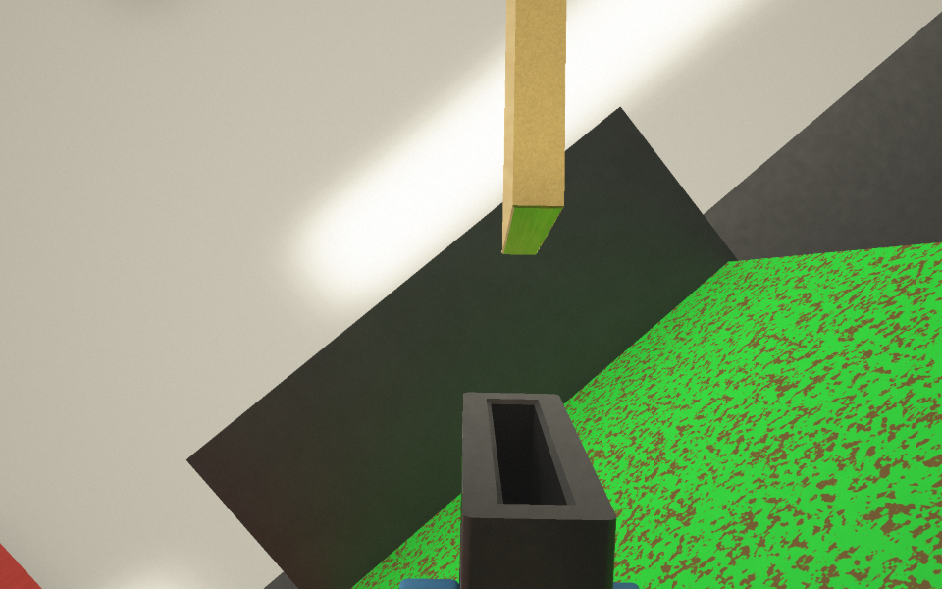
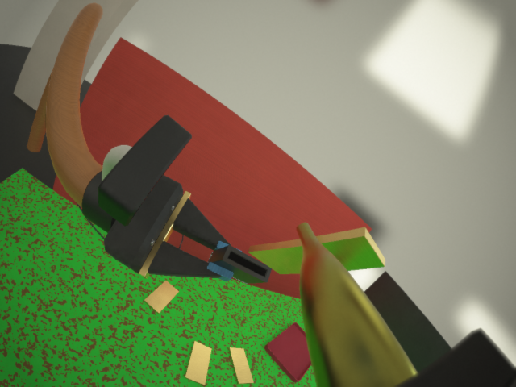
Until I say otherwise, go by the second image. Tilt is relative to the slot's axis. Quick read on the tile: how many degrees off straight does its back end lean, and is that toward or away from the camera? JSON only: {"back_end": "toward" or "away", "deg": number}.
{"back_end": "away", "deg": 9}
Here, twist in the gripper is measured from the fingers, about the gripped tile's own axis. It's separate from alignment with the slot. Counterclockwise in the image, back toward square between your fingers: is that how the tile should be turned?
No
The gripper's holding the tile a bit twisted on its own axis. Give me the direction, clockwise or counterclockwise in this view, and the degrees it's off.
Counterclockwise, 18°
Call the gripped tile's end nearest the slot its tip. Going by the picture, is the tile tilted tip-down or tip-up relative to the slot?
tip-up
